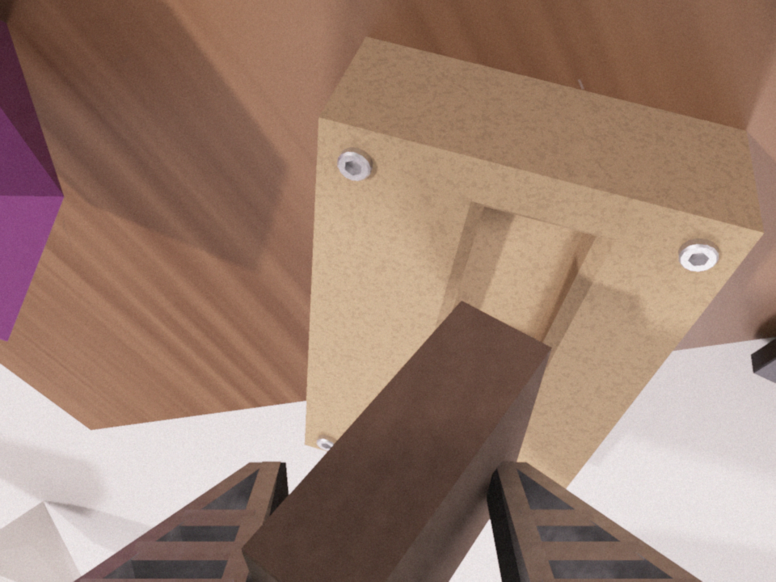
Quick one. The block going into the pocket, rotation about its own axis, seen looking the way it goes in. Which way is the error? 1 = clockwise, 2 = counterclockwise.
2

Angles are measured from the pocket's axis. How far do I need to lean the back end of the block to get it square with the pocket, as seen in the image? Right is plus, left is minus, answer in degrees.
21°

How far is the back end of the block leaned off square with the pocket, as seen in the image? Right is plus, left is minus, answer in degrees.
-21°

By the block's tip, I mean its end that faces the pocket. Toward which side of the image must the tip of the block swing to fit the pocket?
Left

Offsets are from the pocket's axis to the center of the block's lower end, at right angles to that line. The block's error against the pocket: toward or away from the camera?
Toward

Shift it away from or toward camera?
Away
